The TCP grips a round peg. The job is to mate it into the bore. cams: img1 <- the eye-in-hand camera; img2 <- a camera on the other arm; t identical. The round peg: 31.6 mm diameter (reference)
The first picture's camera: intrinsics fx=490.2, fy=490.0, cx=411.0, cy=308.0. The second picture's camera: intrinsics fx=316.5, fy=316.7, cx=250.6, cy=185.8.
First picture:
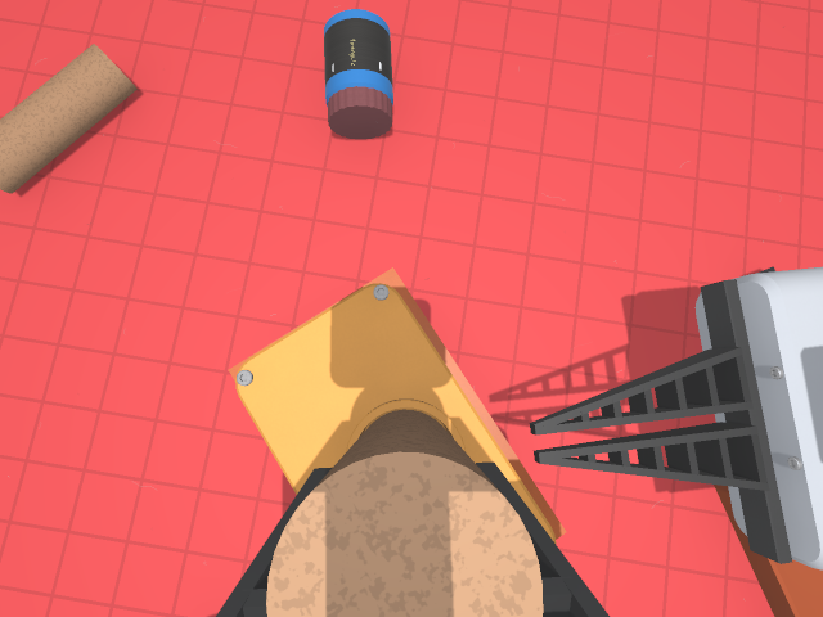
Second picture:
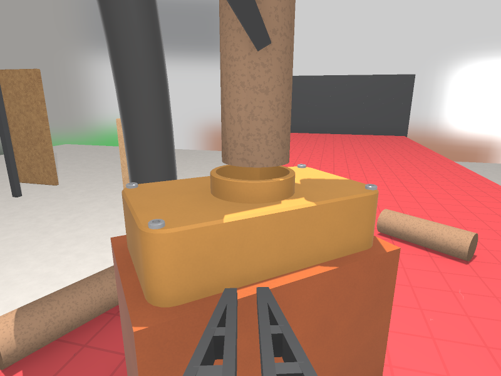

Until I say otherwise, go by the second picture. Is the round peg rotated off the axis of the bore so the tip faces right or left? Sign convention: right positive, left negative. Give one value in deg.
0
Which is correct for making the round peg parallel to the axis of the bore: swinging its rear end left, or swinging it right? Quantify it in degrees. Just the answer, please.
0 degrees
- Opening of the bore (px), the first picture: [406, 462]
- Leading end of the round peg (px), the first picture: [405, 460]
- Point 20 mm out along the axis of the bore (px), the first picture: [406, 473]
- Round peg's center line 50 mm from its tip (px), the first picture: [405, 495]
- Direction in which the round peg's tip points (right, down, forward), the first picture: [-0.01, 0.15, 0.99]
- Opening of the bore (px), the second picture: [252, 171]
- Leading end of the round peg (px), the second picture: [255, 160]
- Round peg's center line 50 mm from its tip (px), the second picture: [256, 45]
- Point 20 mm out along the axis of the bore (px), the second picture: [252, 128]
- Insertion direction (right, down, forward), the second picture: [0.00, 0.96, 0.27]
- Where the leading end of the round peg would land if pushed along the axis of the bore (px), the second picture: [255, 171]
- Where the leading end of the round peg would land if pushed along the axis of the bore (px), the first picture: [405, 457]
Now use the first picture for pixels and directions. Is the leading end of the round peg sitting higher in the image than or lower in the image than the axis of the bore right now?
Higher
